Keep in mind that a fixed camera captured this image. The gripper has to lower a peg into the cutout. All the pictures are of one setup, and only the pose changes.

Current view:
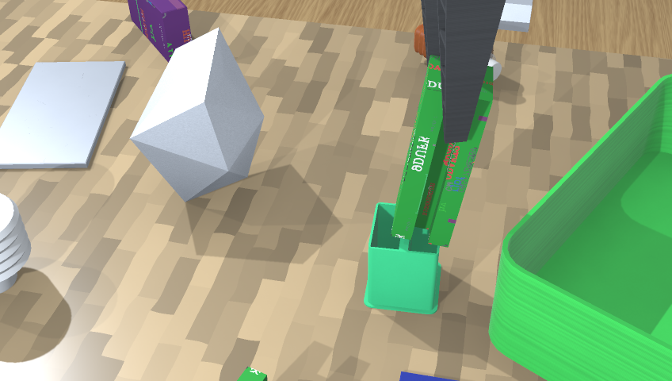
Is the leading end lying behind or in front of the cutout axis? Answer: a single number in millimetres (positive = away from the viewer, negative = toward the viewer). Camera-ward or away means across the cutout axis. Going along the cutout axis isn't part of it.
2.3
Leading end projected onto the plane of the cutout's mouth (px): [421, 225]

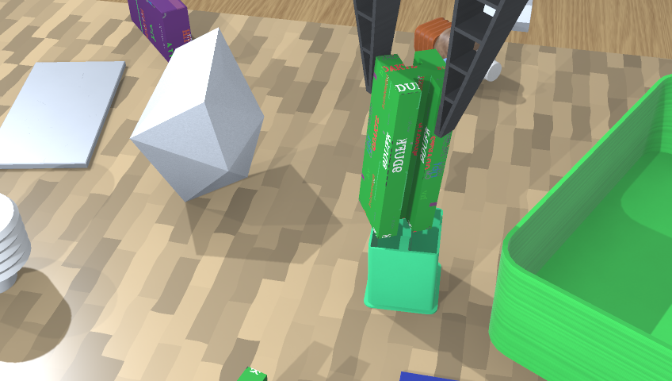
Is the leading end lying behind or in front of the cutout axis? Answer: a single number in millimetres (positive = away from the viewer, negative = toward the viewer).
3.5
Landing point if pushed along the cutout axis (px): [394, 222]
